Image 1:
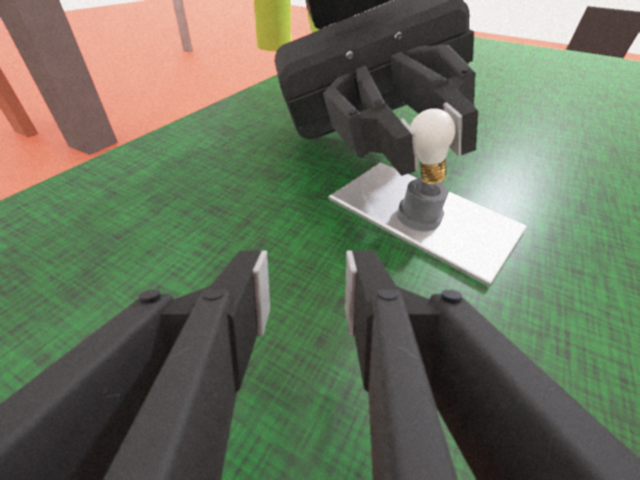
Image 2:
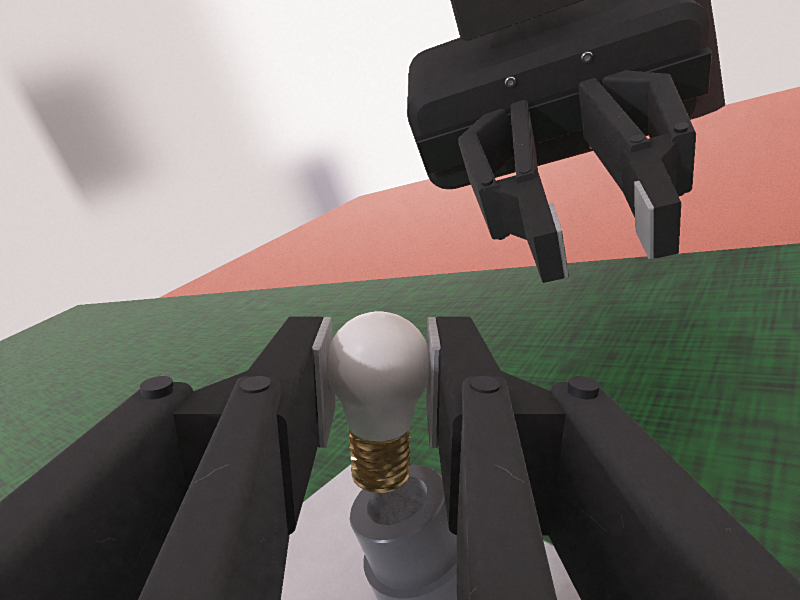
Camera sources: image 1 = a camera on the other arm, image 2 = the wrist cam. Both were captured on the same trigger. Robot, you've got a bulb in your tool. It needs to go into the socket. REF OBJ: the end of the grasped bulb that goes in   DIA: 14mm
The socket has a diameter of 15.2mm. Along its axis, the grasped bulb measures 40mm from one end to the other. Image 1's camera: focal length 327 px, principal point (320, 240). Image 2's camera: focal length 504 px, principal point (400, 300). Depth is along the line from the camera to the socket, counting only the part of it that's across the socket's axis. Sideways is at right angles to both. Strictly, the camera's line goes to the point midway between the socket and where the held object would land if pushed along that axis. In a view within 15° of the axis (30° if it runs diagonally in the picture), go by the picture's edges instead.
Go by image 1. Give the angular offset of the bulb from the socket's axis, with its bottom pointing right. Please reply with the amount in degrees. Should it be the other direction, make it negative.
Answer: 16

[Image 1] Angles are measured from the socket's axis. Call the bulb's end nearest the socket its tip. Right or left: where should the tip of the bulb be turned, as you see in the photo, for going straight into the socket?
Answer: left

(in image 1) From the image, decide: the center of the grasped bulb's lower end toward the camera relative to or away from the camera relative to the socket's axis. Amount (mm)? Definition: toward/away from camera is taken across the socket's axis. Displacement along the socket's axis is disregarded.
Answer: Away, 1 mm

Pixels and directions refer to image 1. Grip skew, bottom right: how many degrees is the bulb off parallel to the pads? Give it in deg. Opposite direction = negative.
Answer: 0

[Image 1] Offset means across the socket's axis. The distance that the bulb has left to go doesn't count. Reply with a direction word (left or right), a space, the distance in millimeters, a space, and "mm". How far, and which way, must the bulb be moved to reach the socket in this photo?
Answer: left 1 mm

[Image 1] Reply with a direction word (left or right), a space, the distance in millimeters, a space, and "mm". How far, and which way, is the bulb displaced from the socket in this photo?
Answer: right 1 mm

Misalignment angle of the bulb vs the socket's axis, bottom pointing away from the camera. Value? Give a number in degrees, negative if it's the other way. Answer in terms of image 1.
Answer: 11
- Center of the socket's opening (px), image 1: (428, 188)
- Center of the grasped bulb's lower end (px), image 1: (433, 176)
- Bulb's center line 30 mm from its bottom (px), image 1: (431, 130)
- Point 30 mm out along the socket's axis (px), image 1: (443, 141)
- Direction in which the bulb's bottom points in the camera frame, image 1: [0.29, 0.65, 0.70]
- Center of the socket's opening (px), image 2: (396, 499)
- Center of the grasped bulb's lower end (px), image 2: (380, 474)
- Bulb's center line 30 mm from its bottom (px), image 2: (378, 357)
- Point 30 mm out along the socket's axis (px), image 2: (351, 395)
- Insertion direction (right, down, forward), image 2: [0.33, 0.89, 0.32]
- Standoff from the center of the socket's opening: 8 mm
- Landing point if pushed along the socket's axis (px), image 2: (392, 500)
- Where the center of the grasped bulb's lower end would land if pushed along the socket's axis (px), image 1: (429, 188)

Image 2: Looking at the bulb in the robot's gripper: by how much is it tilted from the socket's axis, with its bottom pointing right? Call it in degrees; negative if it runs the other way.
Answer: -19

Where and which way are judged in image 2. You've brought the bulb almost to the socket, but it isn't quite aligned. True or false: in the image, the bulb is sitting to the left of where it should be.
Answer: True

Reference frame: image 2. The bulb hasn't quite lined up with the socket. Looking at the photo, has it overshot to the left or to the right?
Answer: It has overshot to the left.
